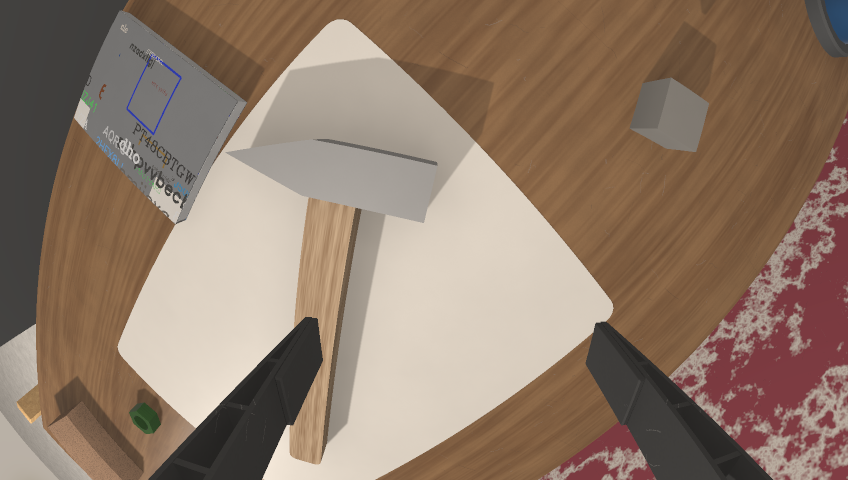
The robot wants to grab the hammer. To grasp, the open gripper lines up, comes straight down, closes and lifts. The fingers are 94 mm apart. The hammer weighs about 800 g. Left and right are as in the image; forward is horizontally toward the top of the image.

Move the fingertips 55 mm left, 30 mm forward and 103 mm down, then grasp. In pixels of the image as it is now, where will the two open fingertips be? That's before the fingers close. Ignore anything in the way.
(281, 200) and (435, 202)

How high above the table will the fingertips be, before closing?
12 mm

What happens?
It's held firmly, and lifts cleanly.
